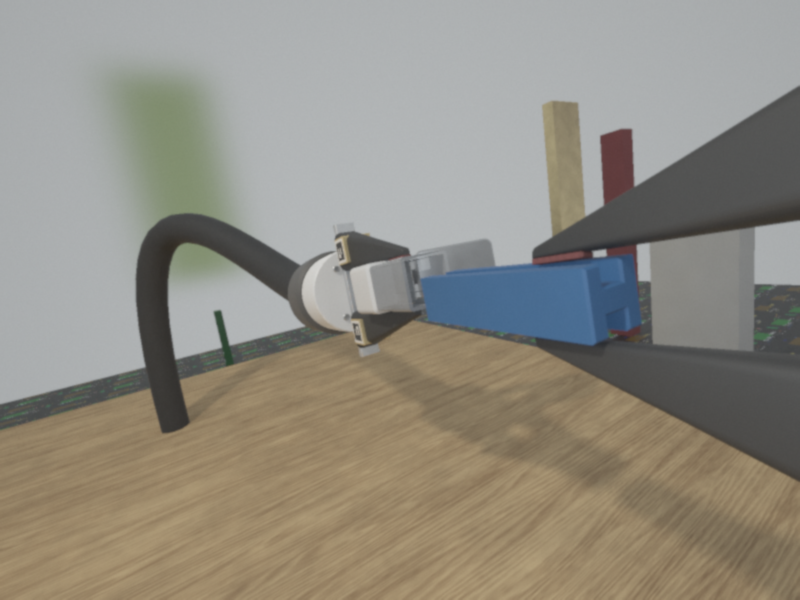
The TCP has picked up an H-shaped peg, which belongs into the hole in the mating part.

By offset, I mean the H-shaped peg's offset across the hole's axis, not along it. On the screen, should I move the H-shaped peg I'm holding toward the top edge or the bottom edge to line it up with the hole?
top
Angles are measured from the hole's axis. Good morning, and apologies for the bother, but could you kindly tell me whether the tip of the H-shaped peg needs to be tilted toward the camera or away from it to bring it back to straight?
Toward
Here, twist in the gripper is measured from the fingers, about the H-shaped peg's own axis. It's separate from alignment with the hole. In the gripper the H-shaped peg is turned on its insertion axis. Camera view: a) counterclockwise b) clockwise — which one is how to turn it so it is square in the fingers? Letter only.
b
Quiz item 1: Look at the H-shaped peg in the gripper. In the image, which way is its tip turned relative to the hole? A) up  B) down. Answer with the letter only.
A
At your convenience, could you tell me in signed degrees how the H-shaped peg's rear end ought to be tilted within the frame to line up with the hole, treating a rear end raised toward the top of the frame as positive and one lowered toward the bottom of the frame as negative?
+2°
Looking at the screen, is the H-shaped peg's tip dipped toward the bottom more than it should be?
No
